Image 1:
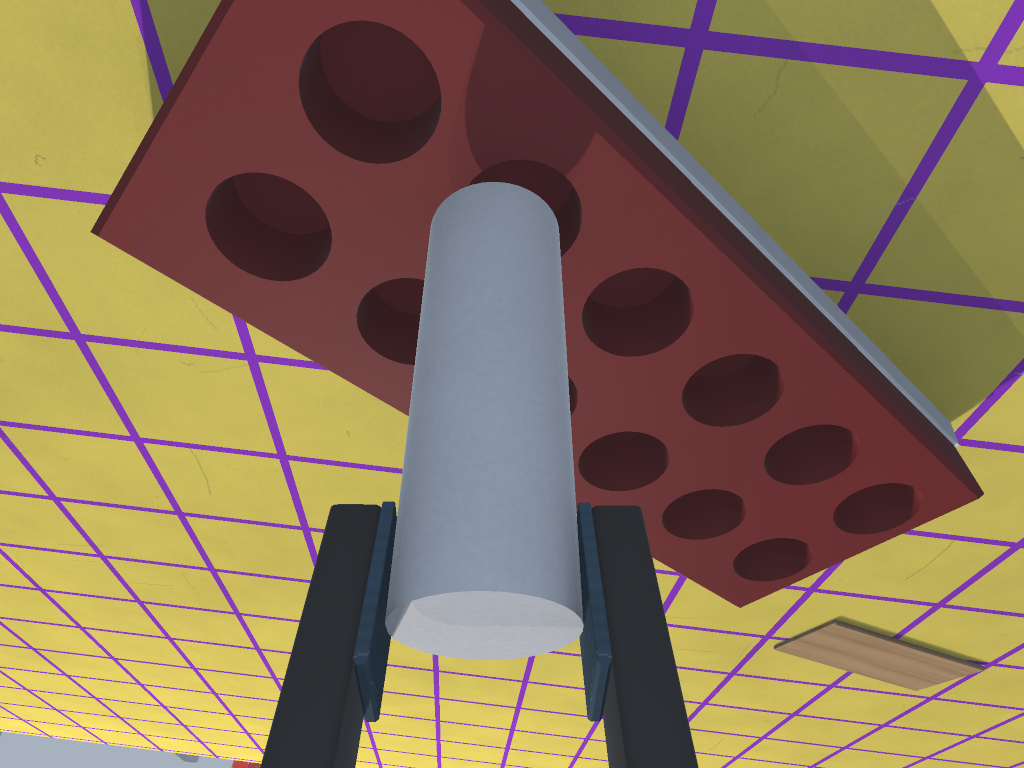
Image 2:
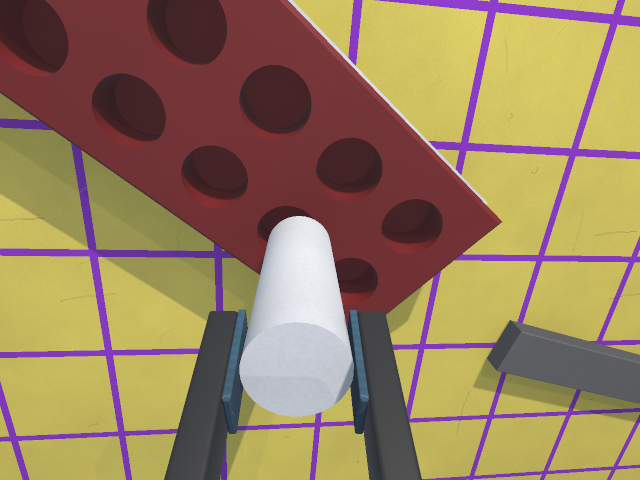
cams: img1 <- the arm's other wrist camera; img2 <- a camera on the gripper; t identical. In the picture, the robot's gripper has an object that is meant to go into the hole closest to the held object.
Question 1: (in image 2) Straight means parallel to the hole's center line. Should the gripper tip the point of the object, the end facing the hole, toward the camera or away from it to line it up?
Toward the camera
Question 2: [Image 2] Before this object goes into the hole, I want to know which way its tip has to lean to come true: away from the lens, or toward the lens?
Toward the lens
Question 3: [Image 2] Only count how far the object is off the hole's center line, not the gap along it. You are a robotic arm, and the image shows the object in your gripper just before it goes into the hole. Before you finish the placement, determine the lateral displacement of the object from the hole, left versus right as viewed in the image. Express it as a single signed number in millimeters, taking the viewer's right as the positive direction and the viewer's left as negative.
+4.2 mm
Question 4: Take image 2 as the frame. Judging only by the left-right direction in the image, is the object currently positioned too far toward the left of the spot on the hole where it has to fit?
No
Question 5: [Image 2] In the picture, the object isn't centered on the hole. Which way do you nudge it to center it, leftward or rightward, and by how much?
Leftward, 4.2 mm
